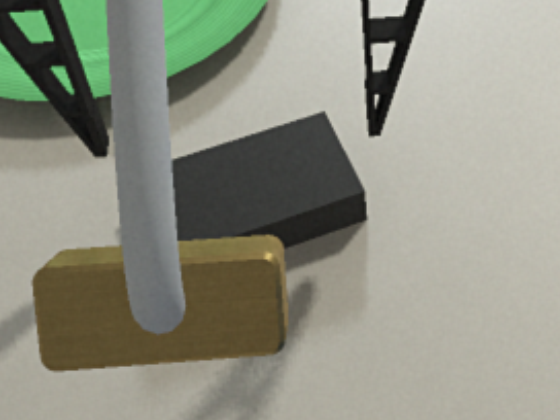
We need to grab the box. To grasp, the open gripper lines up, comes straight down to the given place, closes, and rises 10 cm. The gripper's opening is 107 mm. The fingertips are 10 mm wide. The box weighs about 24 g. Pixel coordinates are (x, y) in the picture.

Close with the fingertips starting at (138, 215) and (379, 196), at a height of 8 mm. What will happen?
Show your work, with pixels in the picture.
Way in: clear.
The fingers overlap it by 13 mm from their tips.
Width at the pads: 94 mm
Once gripped, the pads press on it about 20° from head-on.
Weight: about 24 g
Center of mass: (254, 195), 5 mm horizontally from the middle of where it's gripped
The pads can hold that.
Answer: It's held firmly, and lifts cleanly.
